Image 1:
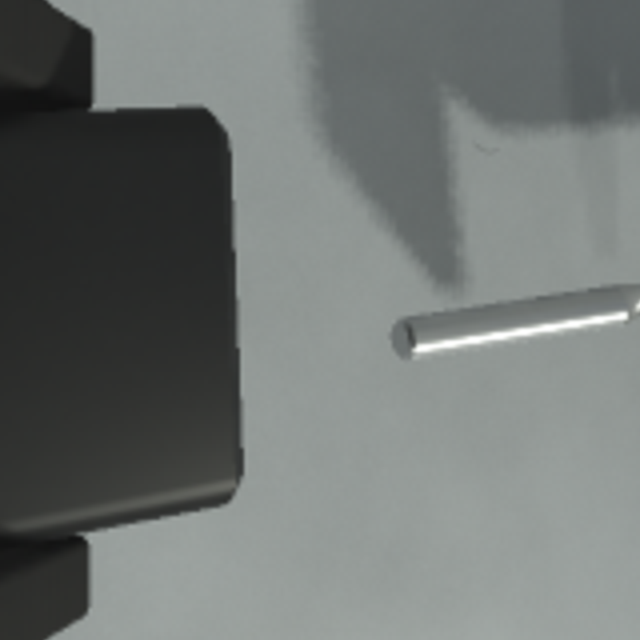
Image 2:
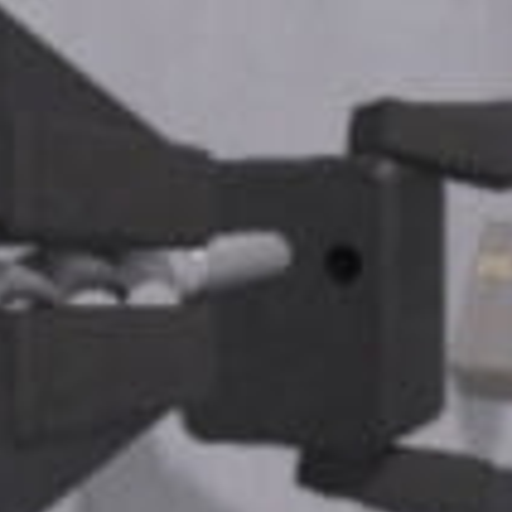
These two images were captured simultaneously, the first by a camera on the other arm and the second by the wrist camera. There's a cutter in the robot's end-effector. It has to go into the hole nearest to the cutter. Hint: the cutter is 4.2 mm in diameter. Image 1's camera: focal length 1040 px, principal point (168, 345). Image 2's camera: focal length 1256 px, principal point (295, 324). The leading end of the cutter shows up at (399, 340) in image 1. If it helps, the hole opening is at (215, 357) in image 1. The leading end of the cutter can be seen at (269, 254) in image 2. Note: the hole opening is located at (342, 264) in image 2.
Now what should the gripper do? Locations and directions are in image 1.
Swing the cutter's tail end 5.5 degrees to the far side, pivoting on its leading end. Shift the cutter 0.7 mm toward the top of the picture and 1.2 mm to the near side. Then push it straight in.
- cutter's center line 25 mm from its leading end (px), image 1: (616, 305)
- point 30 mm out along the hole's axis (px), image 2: (238, 265)
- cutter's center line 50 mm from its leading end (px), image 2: (31, 284)
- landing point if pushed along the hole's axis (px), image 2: (333, 255)
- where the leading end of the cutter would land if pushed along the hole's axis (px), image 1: (211, 366)
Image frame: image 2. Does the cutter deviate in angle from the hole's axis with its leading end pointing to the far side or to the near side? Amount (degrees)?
far side, 5.1 degrees
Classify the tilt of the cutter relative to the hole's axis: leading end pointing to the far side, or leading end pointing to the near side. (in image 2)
far side
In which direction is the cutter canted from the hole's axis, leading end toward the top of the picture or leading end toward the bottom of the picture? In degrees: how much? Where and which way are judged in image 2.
up, 2.2 degrees
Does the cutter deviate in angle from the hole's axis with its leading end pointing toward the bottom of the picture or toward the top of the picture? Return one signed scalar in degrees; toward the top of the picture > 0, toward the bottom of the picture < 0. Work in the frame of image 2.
2.2
